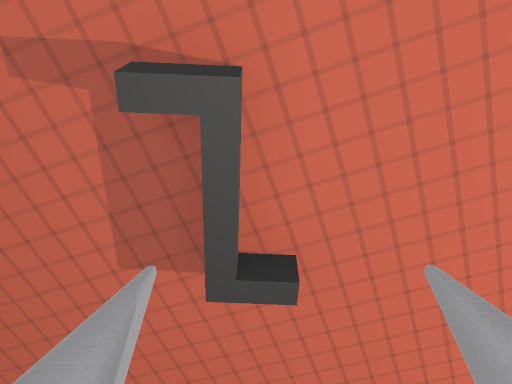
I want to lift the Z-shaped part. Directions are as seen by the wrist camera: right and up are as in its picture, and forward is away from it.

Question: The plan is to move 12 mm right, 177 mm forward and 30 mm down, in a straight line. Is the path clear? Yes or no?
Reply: No
